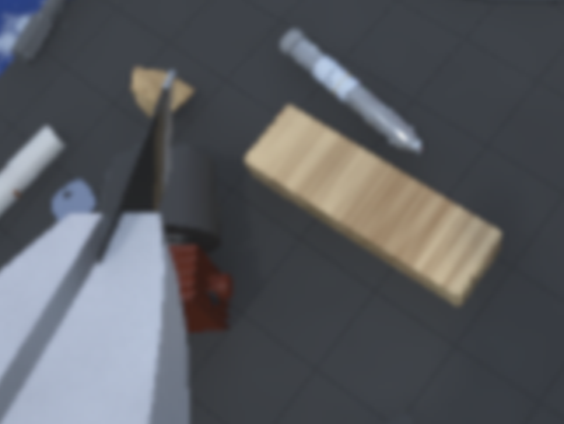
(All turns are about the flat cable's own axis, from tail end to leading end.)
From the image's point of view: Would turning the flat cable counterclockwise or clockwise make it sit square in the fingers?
counterclockwise
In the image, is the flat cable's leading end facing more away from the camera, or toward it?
away
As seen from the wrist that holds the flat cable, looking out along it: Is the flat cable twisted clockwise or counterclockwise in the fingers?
clockwise
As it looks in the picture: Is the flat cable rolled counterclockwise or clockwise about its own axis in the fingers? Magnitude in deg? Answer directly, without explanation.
clockwise, 17°
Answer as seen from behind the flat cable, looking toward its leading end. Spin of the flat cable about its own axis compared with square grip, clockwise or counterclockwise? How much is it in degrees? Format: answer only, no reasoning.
clockwise, 17°
